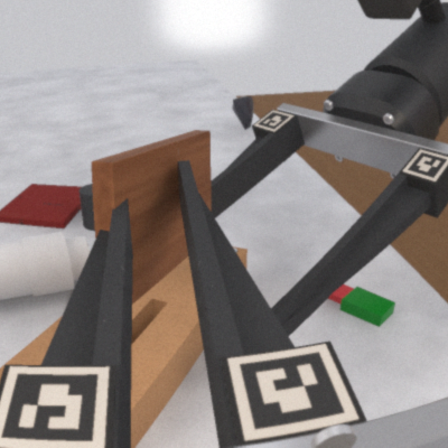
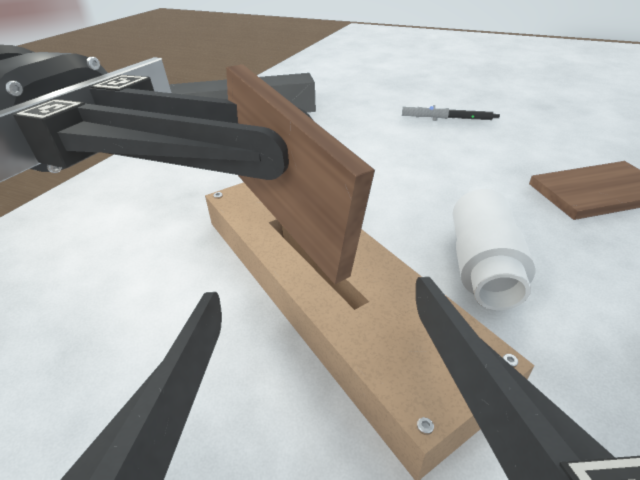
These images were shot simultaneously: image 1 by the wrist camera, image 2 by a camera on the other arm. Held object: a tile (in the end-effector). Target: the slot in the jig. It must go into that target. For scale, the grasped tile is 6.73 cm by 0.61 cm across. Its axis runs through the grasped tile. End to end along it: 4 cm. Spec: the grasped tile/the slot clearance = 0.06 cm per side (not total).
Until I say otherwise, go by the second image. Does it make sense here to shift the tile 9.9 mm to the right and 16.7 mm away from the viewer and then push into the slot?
Not yet. Swing the tile's upper end 7 degrees to the left and 6 degrees away from the viewer, pivoting on its leading end. Then make that move, and slide it straight in.

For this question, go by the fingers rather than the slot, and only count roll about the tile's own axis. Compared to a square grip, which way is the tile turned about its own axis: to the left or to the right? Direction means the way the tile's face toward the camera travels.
Left
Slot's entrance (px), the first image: [115, 350]
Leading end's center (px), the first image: [166, 267]
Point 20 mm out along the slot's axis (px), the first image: [109, 306]
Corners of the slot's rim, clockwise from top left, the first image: [151, 298], [168, 302], [66, 416], [47, 407]
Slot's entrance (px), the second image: [313, 257]
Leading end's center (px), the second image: [284, 217]
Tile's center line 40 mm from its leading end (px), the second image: [290, 110]
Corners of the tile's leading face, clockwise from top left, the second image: [232, 169], [246, 165], [350, 277], [334, 284]
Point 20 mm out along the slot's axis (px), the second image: [311, 220]
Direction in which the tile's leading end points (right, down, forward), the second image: [-0.10, 0.71, 0.69]
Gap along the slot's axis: 34.3 mm
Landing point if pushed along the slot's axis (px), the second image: [291, 286]
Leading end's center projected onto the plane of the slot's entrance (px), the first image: [170, 347]
